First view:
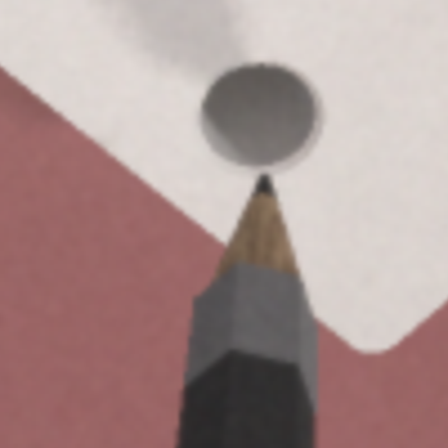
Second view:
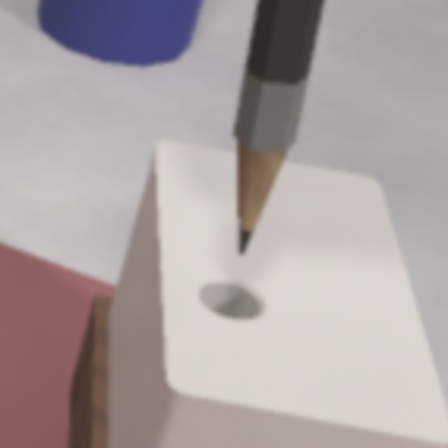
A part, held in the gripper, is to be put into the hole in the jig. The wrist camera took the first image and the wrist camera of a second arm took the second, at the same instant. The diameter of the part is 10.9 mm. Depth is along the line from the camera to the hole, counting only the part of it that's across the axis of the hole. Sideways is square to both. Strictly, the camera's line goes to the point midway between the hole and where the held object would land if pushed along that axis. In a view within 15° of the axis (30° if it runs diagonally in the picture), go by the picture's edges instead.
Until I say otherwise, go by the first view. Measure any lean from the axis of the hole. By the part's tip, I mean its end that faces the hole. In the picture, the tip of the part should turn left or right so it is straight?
left
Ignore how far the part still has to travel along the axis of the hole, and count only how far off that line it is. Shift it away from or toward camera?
Toward
